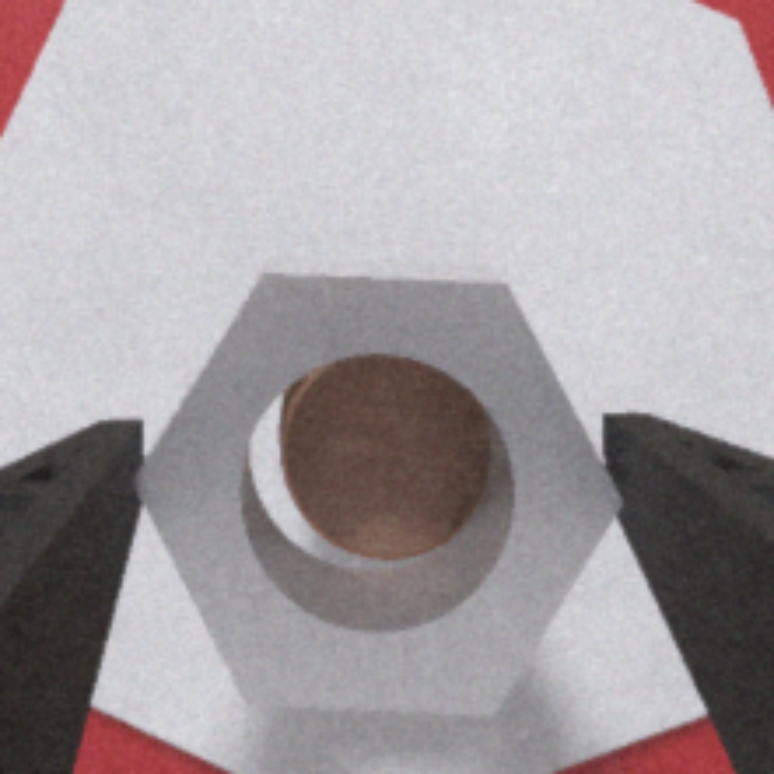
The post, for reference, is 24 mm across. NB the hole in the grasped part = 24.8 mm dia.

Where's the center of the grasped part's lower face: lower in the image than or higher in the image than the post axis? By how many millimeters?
higher, 1 mm
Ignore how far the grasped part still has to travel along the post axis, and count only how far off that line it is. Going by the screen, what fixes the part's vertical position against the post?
Bring it lower
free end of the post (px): (388, 451)
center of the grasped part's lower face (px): (369, 448)
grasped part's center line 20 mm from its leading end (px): (377, 491)
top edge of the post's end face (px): (387, 348)
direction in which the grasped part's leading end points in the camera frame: [0.01, 0.06, 1.00]
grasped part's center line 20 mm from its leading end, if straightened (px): (377, 491)
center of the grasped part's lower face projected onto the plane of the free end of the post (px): (368, 438)
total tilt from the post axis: 0°
